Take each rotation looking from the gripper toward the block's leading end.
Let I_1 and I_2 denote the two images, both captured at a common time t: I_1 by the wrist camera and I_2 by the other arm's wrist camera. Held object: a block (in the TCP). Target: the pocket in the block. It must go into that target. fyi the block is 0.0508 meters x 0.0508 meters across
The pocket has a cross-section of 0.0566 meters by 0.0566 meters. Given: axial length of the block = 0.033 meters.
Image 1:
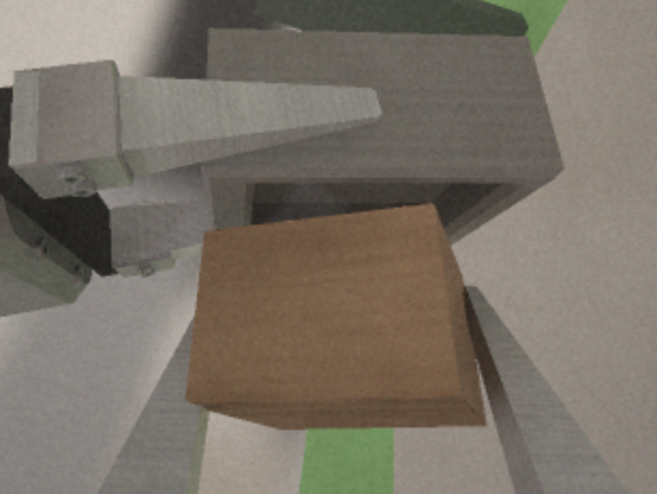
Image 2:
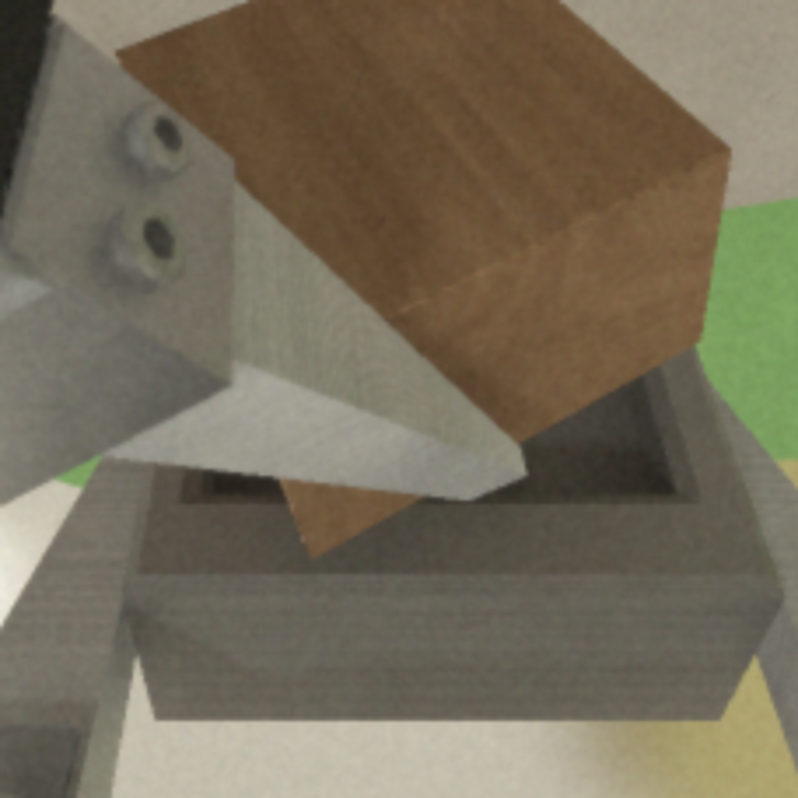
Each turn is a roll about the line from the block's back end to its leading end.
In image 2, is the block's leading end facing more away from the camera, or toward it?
Away
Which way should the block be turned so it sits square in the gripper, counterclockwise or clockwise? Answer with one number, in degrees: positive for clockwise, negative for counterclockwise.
20
